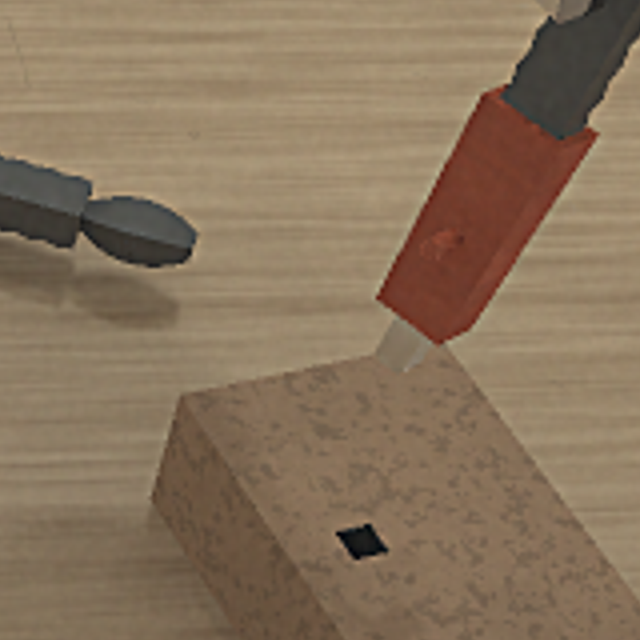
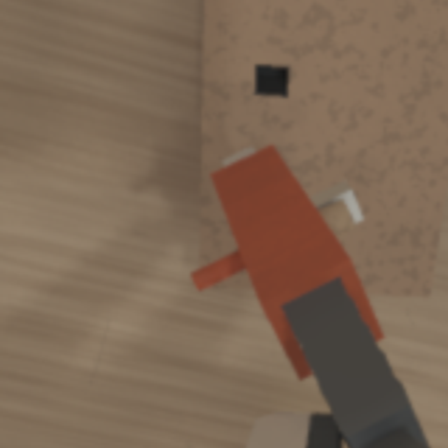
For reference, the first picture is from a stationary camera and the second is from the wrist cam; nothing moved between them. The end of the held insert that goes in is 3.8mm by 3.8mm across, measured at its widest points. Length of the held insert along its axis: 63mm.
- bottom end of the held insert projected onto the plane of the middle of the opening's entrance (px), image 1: [333, 537]
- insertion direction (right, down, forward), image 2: [-0.08, -0.51, 0.86]
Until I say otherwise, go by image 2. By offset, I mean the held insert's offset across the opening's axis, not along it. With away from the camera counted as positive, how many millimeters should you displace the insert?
1.5 mm
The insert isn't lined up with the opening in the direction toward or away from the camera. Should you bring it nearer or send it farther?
Farther
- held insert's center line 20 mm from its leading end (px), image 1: [484, 210]
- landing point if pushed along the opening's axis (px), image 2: [250, 68]
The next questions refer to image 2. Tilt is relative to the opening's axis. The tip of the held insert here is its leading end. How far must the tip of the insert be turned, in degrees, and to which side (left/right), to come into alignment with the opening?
16 degrees, right
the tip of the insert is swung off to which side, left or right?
left
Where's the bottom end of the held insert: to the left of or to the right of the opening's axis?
left
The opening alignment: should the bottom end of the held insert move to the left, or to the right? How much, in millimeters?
3.0 mm right
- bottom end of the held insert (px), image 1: [393, 364]
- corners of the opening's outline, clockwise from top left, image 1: [336, 532], [369, 524], [388, 551], [354, 559]
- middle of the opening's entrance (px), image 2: [271, 81]
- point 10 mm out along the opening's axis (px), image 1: [385, 478]
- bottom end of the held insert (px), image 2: [241, 162]
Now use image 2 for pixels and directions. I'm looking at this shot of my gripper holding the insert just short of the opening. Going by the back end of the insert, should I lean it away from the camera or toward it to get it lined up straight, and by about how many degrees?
Away from the camera, 3°
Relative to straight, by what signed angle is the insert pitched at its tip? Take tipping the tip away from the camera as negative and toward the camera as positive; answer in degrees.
-3°
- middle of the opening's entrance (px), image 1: [362, 541]
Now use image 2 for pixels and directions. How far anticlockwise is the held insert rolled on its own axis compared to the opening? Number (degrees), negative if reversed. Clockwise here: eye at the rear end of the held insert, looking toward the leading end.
24
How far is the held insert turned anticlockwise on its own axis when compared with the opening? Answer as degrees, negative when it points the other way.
24
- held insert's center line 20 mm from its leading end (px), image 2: [289, 253]
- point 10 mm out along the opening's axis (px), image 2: [270, 113]
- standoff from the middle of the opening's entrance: 26.2 mm
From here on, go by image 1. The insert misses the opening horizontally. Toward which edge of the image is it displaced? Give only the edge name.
left
